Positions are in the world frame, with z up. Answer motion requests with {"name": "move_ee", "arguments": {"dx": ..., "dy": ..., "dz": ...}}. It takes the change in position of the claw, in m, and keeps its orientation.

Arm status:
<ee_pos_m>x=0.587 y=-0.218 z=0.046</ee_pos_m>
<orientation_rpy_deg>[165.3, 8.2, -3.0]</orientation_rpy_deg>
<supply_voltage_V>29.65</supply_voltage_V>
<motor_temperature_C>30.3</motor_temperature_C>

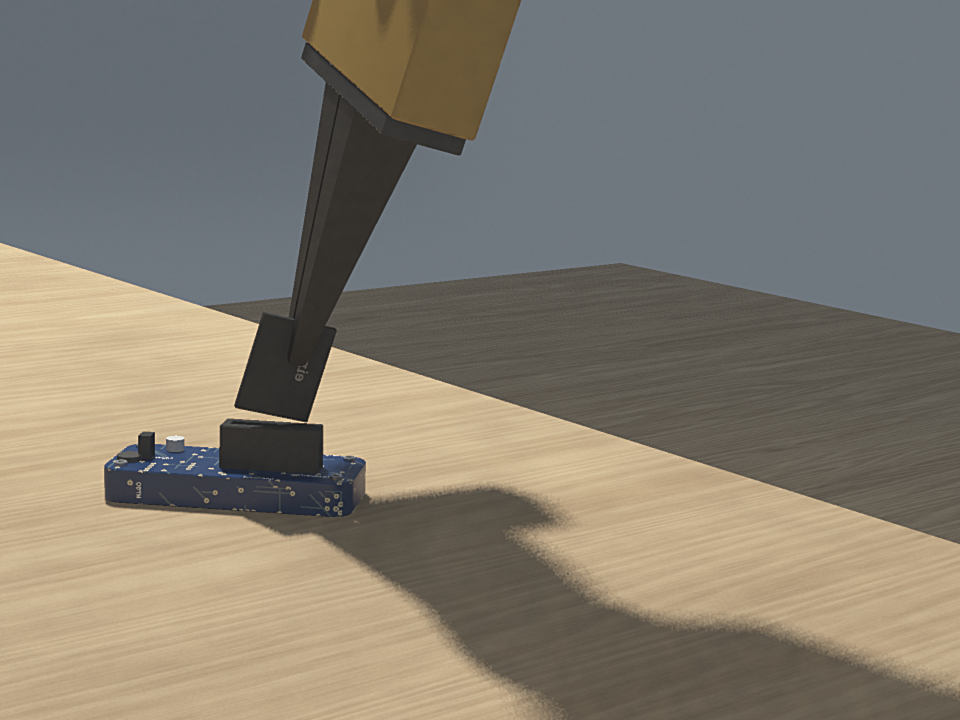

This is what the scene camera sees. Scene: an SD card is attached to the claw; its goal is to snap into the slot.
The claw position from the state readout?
x=0.587 y=-0.218 z=0.046
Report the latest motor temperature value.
30.3 C
